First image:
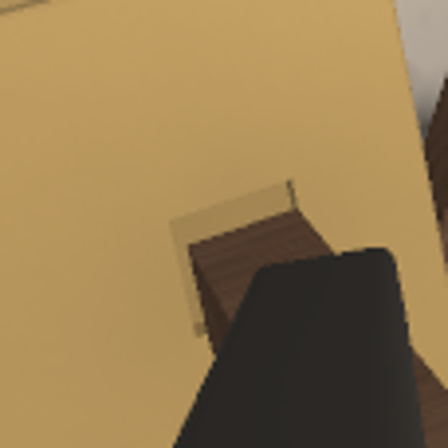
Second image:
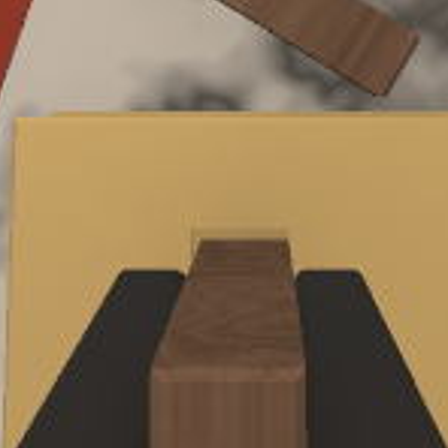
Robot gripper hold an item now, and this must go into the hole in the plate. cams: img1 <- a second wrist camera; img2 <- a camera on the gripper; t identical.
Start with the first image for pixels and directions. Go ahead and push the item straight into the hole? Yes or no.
Yes. It's lined up and straight, so push it straight in.
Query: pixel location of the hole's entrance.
(244, 257)
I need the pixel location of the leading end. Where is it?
(252, 275)
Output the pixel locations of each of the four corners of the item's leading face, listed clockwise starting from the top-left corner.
(194, 247), (288, 214), (307, 302), (215, 336)
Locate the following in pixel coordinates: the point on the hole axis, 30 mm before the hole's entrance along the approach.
(367, 441)
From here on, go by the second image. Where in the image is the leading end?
(245, 282)
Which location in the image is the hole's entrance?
(241, 278)
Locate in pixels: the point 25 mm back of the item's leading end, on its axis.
(239, 337)
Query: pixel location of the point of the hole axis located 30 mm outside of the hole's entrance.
(232, 343)
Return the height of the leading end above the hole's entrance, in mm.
2.5
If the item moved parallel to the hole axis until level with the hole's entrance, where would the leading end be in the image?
(245, 278)
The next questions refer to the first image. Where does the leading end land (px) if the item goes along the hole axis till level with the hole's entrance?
(244, 263)
